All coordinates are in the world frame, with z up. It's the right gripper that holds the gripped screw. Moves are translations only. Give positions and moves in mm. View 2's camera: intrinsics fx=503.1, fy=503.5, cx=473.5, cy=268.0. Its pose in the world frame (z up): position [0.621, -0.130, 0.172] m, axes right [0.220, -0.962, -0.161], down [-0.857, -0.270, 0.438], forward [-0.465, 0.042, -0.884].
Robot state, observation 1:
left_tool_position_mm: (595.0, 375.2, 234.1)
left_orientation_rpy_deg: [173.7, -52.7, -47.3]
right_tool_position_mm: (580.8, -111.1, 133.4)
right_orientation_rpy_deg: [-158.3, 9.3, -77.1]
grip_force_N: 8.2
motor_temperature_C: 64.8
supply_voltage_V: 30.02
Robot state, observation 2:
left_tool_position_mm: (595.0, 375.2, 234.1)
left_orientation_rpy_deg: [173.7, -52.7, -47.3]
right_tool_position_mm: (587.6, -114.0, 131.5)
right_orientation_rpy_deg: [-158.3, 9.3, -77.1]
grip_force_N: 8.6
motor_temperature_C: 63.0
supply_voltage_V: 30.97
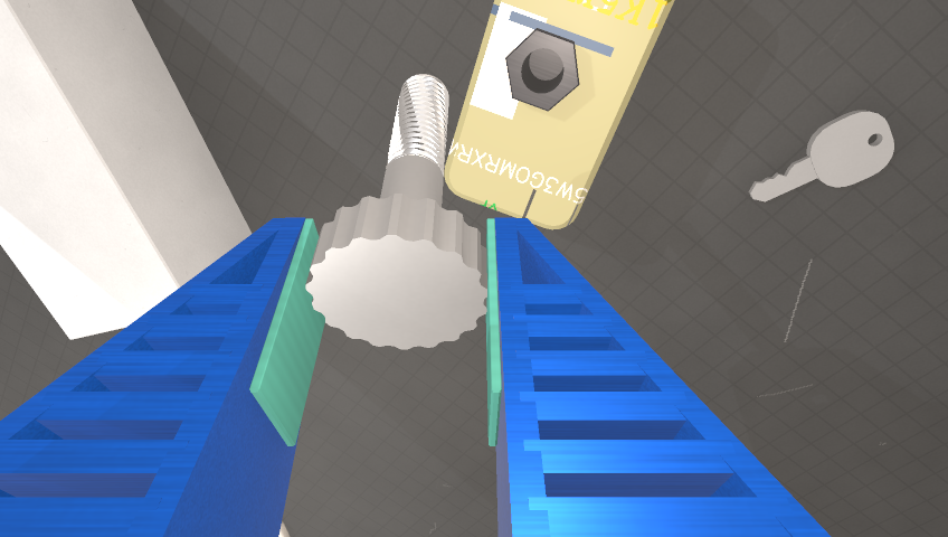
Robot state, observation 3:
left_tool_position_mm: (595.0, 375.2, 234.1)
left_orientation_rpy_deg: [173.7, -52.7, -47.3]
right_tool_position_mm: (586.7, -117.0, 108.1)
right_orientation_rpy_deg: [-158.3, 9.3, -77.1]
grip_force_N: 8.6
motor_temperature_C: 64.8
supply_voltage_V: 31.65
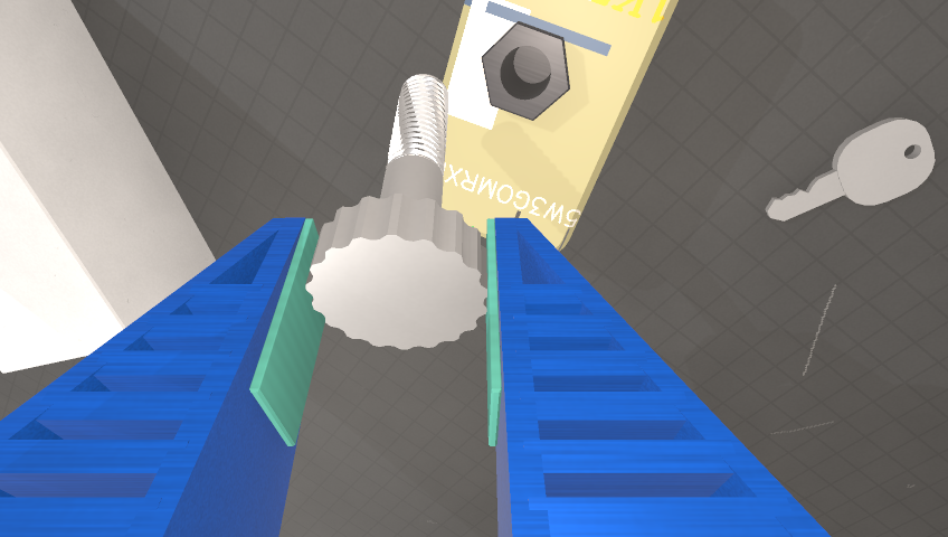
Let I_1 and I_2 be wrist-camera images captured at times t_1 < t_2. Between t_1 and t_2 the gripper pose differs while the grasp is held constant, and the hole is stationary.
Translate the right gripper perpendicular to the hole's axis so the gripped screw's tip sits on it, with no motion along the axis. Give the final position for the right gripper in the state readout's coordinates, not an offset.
(594.6, -135.2, 108.1)
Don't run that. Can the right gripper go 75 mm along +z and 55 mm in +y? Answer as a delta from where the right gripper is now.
(0.0, 55.0, 75.0)
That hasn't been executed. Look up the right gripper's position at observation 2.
(587.6, -114.0, 131.5)
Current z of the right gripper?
108.1
